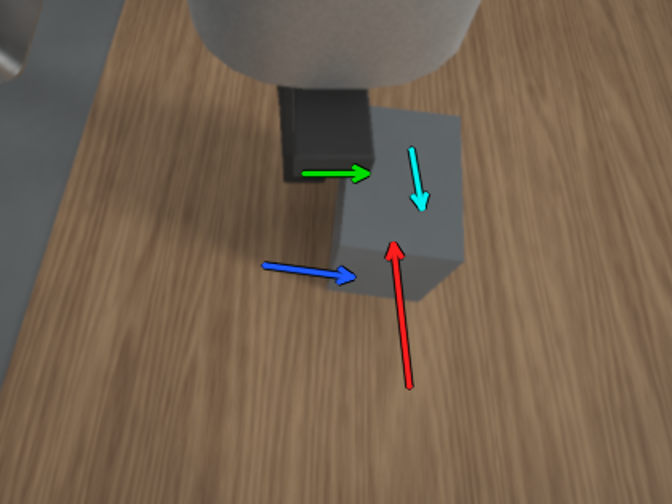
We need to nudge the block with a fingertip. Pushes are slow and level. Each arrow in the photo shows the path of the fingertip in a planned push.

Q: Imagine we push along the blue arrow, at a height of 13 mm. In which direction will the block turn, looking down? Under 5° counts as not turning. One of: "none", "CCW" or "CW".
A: CCW

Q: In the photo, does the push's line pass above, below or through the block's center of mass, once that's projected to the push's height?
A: Below it

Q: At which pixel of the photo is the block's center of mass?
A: (388, 210)

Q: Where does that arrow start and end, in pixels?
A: From (264, 265) to (352, 277)
